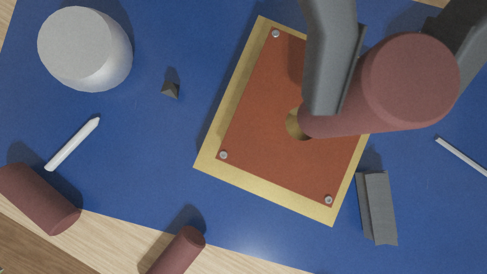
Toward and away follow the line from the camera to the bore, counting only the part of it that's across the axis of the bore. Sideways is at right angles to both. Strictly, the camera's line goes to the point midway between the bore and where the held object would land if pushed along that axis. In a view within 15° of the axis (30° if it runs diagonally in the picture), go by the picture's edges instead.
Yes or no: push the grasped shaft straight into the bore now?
Yes. It's lined up and straight, so guide it straight in.

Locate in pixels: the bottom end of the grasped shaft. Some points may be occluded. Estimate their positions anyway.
(318, 117)

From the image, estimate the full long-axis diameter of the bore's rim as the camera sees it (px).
35 px

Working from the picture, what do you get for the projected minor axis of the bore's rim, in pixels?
35 px

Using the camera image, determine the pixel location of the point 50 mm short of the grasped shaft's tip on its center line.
(359, 100)

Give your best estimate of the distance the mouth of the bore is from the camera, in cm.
18.0 cm

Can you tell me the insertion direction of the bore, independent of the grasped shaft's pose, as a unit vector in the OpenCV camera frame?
[0.00, 0.03, 1.00]

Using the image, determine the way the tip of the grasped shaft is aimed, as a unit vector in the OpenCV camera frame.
[0.00, 0.03, 1.00]

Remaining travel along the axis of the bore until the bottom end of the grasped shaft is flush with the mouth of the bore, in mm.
Can't tell exactly at this size: probably 23 to 42 mm. A closer look would settle it.

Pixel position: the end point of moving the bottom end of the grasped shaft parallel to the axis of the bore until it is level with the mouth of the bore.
(303, 123)
